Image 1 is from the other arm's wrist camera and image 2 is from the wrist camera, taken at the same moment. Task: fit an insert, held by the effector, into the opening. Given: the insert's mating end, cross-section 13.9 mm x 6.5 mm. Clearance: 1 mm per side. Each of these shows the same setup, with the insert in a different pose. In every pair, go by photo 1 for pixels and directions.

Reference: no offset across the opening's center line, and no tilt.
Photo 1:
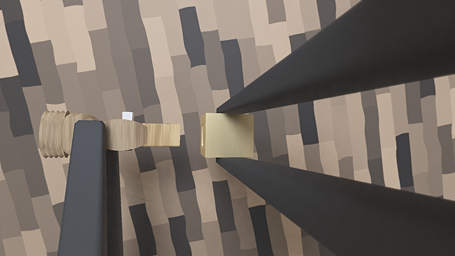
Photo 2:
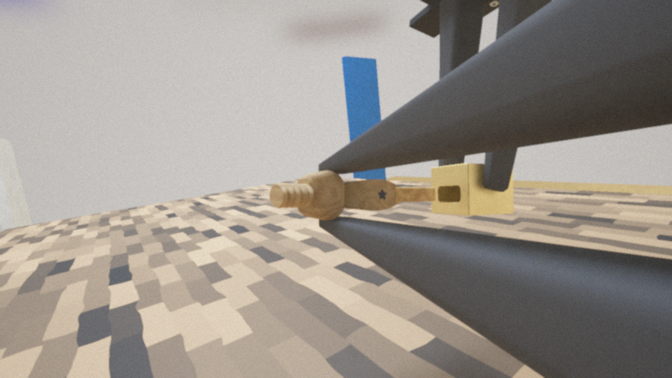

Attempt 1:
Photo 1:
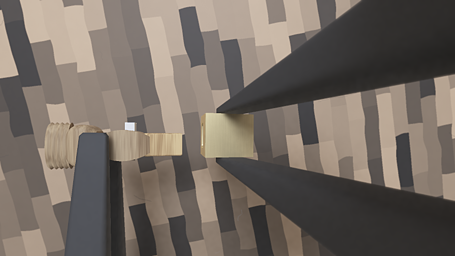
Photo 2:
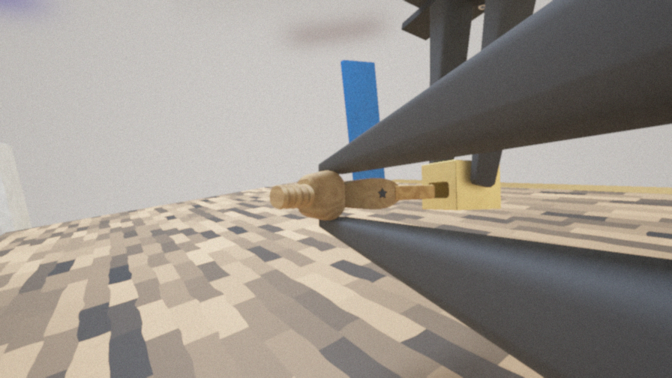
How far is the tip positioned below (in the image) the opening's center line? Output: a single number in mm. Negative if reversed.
5.5
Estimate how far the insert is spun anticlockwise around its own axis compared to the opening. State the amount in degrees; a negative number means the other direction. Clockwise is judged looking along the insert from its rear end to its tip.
-0.6
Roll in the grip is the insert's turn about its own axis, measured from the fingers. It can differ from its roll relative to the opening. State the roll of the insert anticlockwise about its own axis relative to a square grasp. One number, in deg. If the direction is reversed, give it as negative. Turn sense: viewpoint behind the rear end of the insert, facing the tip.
0.1
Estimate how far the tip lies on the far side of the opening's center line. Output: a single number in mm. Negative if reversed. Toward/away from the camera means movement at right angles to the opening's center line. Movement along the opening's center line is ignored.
1.0
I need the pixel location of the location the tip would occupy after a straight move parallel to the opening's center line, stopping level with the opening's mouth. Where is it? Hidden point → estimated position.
(202, 144)
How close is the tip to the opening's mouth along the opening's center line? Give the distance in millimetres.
12.6 mm

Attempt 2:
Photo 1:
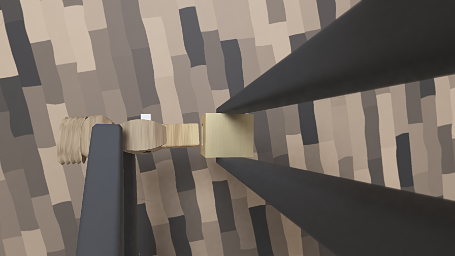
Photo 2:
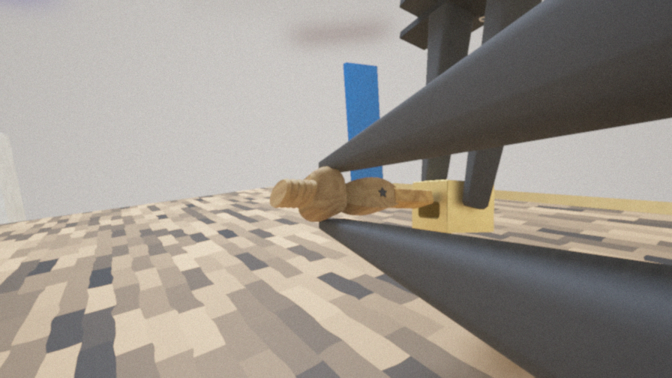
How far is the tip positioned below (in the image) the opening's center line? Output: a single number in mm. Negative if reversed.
-0.2
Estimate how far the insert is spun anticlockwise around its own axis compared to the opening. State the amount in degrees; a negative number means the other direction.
14.1
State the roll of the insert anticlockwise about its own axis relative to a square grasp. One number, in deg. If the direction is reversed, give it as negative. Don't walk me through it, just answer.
14.0
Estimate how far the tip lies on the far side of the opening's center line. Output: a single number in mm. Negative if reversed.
-4.9
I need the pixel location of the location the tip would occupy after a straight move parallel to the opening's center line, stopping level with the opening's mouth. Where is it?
(203, 135)
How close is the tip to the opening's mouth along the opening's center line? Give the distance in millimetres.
3.1 mm

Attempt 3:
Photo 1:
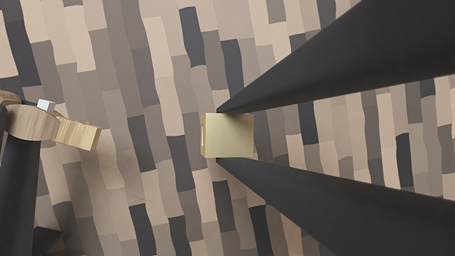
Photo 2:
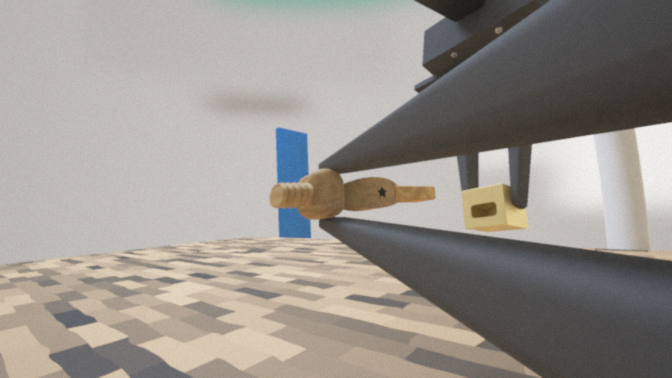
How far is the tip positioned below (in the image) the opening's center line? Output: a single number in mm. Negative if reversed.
2.7
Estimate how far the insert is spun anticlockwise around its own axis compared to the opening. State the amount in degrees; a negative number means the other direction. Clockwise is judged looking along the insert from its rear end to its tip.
-4.1
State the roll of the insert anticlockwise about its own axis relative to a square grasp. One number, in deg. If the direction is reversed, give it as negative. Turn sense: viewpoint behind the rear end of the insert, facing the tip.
6.7
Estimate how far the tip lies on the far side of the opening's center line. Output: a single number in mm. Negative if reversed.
-0.2
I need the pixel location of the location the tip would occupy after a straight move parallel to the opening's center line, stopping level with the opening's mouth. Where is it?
(202, 139)
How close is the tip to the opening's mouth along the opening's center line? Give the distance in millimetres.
60.5 mm
